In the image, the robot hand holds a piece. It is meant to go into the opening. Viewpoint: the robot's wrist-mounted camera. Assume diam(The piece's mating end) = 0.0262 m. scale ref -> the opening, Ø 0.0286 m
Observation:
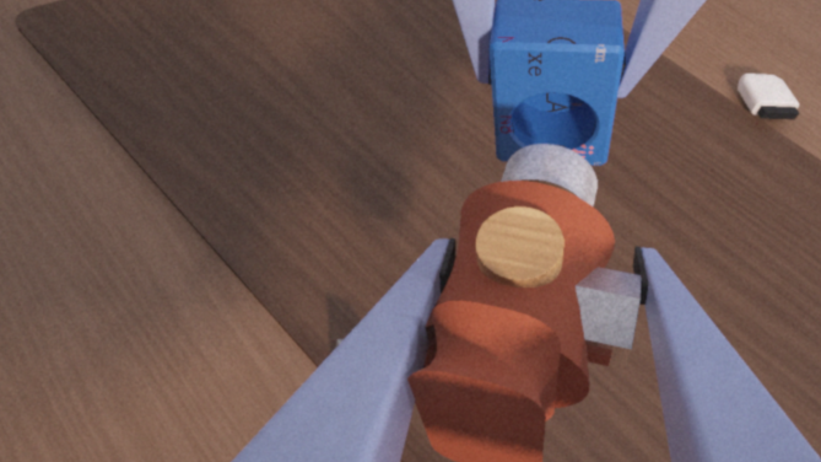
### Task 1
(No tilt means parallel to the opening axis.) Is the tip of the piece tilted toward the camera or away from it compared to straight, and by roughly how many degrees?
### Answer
Away from the camera, 2°
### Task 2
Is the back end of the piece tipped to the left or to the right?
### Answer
left
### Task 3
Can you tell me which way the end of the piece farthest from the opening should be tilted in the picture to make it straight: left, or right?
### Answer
Right
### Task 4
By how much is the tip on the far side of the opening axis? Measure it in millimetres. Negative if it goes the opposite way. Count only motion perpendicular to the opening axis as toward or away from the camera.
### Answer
-13.3
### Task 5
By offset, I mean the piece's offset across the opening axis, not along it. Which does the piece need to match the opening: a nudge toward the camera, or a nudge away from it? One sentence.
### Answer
It needs a nudge away from the camera.
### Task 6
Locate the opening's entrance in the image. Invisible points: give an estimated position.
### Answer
[553, 126]
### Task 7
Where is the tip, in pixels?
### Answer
[552, 175]
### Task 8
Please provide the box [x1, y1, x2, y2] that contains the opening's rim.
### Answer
[510, 94, 596, 154]
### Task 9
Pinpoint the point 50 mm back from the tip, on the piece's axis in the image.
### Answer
[508, 333]
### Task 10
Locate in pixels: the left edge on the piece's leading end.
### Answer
[509, 167]
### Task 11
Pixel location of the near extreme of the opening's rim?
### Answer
[554, 94]
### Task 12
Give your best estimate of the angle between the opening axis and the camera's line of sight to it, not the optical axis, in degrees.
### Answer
46 deg
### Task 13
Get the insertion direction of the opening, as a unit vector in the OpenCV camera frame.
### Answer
[0.06, -0.80, 0.60]
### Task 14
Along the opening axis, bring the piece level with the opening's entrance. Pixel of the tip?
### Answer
[554, 97]
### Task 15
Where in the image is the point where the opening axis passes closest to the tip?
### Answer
[550, 202]
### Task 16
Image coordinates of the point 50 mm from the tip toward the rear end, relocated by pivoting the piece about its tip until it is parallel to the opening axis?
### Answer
[546, 342]
